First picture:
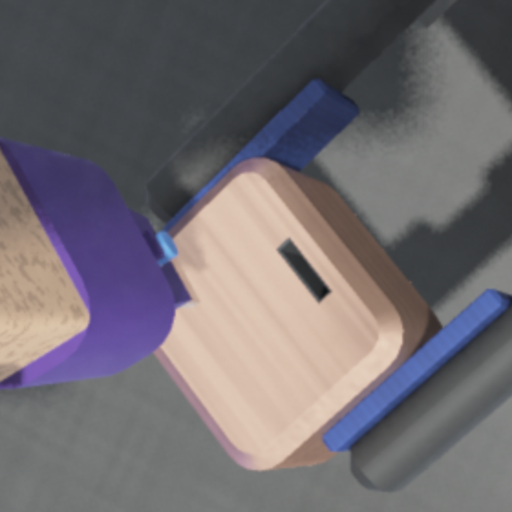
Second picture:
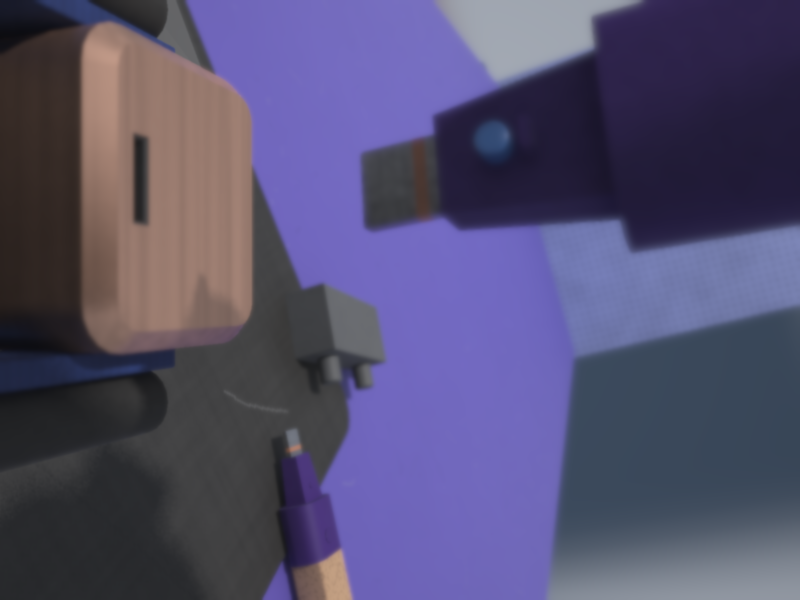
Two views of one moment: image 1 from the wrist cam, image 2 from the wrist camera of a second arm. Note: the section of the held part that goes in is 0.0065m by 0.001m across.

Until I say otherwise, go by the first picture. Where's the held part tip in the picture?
(179, 273)
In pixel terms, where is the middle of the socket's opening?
(303, 270)
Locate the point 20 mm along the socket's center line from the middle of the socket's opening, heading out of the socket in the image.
(211, 246)
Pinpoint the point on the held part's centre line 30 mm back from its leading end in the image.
(14, 262)
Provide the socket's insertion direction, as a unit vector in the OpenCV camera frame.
[0.34, 0.02, 0.94]
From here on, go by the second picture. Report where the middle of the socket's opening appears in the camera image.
(141, 179)
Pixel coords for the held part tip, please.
(364, 192)
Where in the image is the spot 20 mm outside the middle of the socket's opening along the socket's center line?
(368, 164)
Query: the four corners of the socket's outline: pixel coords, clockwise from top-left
(135, 136), (146, 140), (146, 222), (135, 220)
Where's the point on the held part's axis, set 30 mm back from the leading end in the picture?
(787, 96)
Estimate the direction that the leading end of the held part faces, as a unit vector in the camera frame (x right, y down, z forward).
[-0.91, 0.15, 0.38]
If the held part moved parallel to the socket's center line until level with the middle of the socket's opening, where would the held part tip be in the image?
(176, 202)
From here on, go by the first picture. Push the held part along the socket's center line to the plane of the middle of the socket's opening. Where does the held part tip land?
(264, 290)
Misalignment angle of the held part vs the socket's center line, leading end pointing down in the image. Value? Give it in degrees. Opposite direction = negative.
-2
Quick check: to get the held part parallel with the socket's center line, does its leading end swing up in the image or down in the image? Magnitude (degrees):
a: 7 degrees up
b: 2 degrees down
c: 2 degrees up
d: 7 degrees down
b
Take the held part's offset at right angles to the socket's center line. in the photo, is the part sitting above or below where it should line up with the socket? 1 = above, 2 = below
2
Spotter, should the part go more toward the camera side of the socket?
Yes
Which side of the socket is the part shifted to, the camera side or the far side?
The far side, 4 mm.
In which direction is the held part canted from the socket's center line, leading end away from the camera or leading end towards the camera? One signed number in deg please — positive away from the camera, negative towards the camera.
9
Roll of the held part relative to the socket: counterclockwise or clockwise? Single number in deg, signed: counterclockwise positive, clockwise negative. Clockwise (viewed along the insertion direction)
-11
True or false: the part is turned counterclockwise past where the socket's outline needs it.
False
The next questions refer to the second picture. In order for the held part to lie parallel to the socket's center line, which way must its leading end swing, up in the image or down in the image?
up
